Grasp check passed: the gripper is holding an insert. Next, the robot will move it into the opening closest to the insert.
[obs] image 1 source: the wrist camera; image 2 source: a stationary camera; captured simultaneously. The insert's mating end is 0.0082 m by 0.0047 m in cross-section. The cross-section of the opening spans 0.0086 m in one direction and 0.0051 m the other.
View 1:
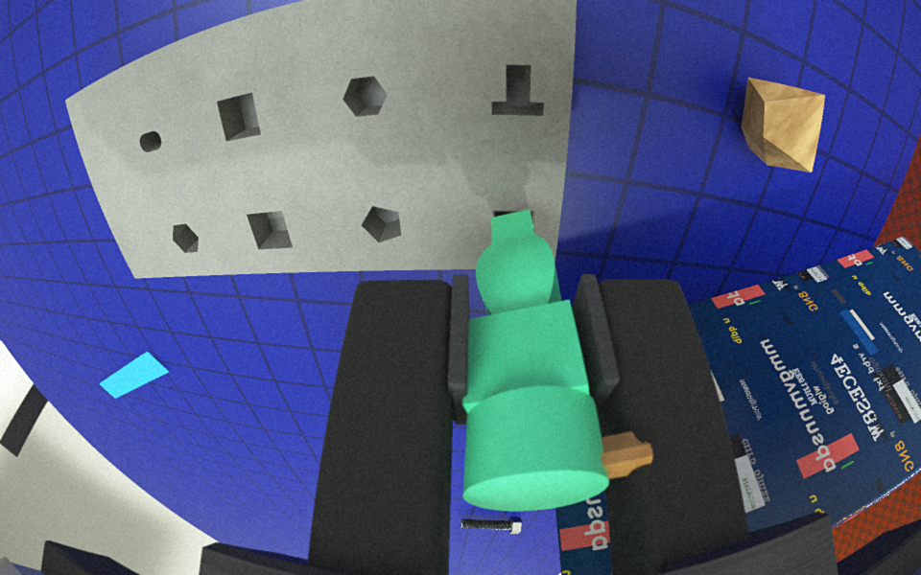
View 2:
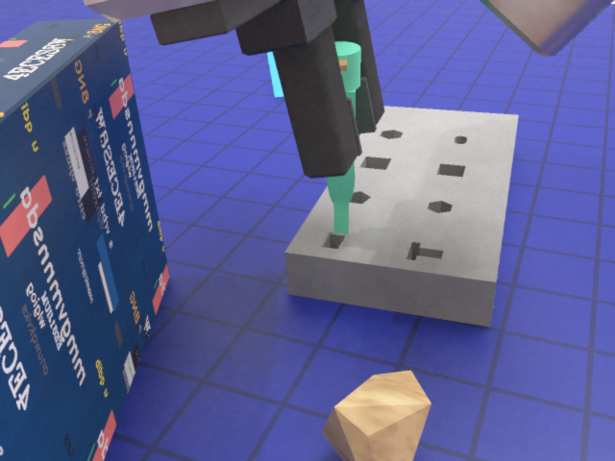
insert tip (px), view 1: (512, 222)
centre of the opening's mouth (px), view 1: (513, 222)
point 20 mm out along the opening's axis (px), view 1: (522, 275)
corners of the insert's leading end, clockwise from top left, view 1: (492, 217), (528, 209), (532, 227), (497, 235)
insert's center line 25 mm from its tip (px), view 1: (521, 298)
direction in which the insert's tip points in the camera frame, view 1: [0.04, -0.63, 0.77]
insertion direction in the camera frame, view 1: [0.02, -0.63, 0.77]
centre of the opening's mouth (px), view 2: (333, 240)
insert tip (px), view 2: (341, 227)
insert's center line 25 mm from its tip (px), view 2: (340, 155)
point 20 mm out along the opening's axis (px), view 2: (332, 185)
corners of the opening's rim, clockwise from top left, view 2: (330, 232), (344, 234), (337, 248), (322, 246)
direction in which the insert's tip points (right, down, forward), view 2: [0.04, 0.87, 0.49]
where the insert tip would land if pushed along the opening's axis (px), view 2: (341, 240)
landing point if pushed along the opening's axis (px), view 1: (511, 212)
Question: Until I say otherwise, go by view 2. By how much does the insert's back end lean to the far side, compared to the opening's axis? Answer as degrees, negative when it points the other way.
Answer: +1.5
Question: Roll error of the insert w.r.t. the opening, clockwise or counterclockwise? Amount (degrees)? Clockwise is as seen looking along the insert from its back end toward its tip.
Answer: 15.4° counterclockwise
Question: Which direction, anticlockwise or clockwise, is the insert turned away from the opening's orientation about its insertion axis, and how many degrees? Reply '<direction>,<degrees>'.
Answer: anticlockwise,15.4
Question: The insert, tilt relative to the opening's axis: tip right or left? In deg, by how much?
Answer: 0.5° left
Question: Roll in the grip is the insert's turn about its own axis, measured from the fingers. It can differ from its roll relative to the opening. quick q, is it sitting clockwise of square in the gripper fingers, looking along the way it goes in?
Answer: no
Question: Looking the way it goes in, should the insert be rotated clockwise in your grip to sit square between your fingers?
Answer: Yes
